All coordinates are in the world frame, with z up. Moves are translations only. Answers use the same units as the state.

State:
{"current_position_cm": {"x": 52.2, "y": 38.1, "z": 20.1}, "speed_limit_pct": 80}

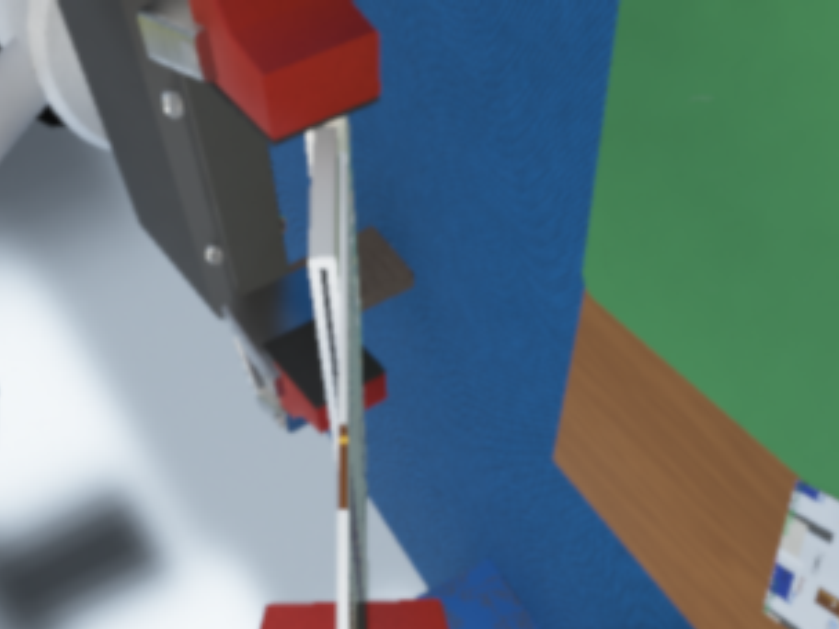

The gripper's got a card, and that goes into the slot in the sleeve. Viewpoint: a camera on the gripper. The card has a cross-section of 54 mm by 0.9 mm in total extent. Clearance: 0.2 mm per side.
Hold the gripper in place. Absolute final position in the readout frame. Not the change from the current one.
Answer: {"x": 52.2, "y": 38.1, "z": 20.1}
